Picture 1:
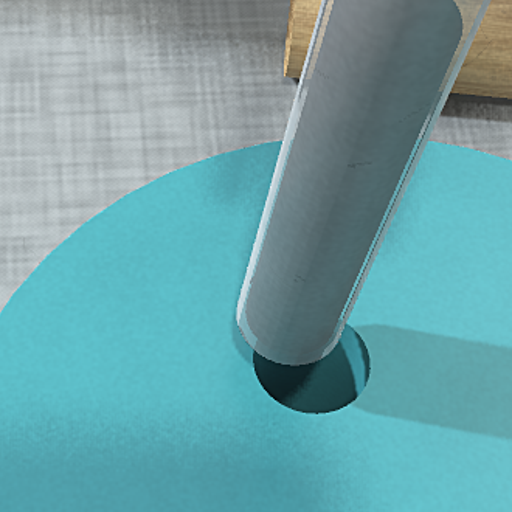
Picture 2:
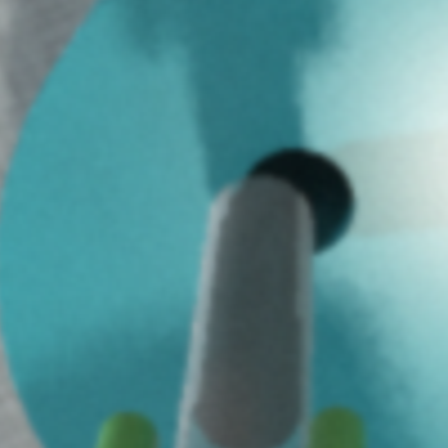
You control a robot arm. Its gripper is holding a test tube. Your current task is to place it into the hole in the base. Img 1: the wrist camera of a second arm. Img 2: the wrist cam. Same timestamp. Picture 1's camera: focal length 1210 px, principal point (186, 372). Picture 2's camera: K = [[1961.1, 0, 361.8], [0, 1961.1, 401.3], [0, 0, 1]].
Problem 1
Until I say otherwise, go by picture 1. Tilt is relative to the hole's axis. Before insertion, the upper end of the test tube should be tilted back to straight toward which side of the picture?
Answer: Left

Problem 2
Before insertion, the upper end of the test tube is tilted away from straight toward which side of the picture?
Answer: Right

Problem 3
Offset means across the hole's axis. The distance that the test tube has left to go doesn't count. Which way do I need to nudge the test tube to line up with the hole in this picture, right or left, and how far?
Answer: Right, 3.8 mm

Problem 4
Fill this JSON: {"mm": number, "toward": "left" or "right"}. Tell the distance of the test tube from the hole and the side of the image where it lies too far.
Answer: {"mm": 3.8, "toward": "left"}
